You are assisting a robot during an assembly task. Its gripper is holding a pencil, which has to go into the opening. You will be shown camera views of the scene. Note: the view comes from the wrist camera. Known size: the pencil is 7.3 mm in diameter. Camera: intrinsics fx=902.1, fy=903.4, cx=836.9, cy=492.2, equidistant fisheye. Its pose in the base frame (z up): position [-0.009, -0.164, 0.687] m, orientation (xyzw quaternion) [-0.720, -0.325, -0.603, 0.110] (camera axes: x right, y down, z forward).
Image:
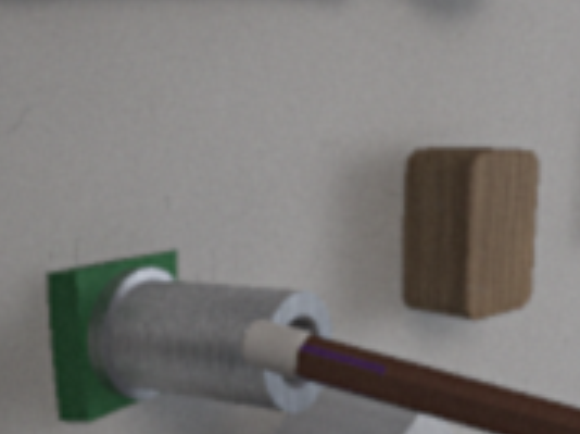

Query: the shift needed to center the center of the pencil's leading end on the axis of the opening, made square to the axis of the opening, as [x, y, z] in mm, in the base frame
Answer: [11.4, 8.3, -3.4]
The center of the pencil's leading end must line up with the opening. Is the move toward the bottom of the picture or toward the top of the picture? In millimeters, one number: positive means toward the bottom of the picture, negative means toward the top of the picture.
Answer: 0.7
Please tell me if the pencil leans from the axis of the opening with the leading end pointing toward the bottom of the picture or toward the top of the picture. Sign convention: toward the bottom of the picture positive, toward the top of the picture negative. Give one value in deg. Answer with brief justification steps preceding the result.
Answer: Leading end at (251, 341)
50 mm back along its center line: (547, 424)
If it were straight, that would be at (543, 378)
The difference has a component of 46.6 px toward the bottom of the picture
At about 7.43 px/mm, that's 46.6 / 7.43 = 6.3 mm
Its back end leans asin(6.3 / 50) = 7° that way, so its leading end points toward the top of the picture
Final answer: -7
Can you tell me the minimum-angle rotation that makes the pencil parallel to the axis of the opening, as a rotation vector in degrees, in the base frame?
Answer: [-1, -10, 2]
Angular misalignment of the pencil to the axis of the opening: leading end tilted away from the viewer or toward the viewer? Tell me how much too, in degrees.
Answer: 8 degrees toward
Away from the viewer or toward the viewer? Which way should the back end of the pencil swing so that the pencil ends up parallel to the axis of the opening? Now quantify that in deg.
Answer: 8 degrees toward
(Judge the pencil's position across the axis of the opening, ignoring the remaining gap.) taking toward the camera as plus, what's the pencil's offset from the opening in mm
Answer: +14.5 mm
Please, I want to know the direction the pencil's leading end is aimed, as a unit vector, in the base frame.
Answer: [-0.31, -0.18, -0.93]
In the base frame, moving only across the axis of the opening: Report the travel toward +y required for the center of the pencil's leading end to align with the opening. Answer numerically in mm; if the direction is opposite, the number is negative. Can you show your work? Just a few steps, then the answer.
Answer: Move toward the bottom of the picture ≈ 0.7 mm, along [0.64, -0.76, 0.07]
Move away from the viewer ≈ 14.5 mm, along [0.75, 0.61, -0.24]
y: 0.7 × -0.76 + 14.5 × 0.61 = 8.3 mm
Final answer: 8.3
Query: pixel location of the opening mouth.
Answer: (300, 351)
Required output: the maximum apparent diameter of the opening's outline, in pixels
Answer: 65
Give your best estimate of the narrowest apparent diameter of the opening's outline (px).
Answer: 36
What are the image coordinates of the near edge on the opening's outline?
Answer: (281, 349)
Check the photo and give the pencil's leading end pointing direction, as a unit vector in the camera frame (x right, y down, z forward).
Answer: [-0.96, -0.27, -0.12]
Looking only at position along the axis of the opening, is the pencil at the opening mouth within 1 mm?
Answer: yes
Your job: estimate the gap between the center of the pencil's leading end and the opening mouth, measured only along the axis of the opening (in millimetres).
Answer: 0.6
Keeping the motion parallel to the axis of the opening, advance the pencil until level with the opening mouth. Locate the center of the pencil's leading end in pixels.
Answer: (248, 340)
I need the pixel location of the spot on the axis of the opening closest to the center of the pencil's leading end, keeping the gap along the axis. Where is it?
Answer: (302, 352)
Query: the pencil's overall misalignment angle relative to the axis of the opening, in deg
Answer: 10
